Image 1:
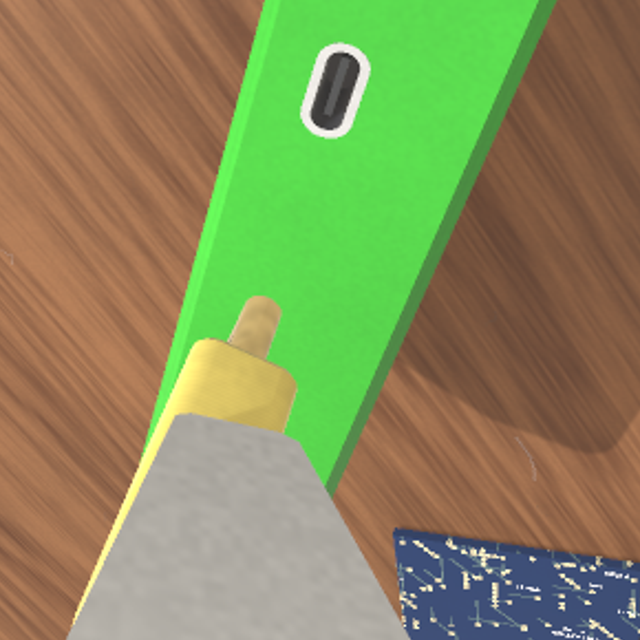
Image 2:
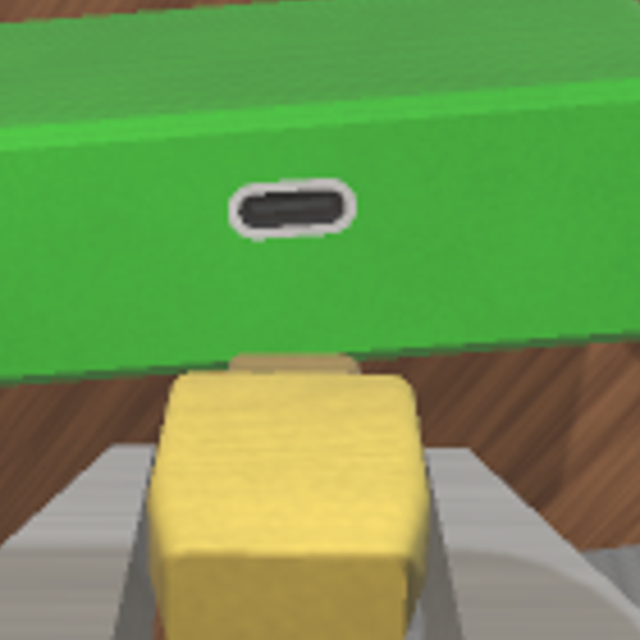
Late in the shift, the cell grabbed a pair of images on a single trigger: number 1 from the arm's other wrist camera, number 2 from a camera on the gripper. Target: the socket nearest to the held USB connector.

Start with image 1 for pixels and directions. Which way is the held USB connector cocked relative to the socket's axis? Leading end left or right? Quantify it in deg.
0°

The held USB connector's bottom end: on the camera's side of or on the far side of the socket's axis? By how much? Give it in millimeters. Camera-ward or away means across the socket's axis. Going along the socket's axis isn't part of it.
camera's side, 0.6 mm

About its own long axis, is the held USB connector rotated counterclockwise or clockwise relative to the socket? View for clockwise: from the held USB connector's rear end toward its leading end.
clockwise

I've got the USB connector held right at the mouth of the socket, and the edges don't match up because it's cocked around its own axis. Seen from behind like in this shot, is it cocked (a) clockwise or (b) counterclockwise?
a
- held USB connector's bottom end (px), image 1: [251, 333]
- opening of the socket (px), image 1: [334, 91]
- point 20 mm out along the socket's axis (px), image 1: [280, 239]
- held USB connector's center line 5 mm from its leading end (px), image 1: [230, 390]
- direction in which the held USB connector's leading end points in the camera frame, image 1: [0.26, -0.52, 0.81]
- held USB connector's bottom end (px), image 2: [293, 370]
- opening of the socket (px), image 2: [292, 208]
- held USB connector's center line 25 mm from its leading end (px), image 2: [285, 605]
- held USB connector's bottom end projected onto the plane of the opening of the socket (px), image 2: [299, 212]
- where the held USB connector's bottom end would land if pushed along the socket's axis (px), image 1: [340, 88]
